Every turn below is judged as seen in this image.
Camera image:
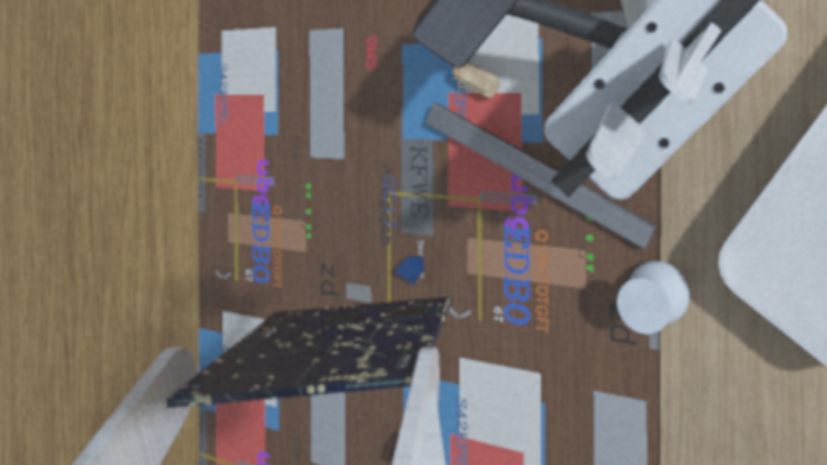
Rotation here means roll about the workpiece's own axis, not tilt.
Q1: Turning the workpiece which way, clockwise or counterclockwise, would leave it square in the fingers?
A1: Clockwise
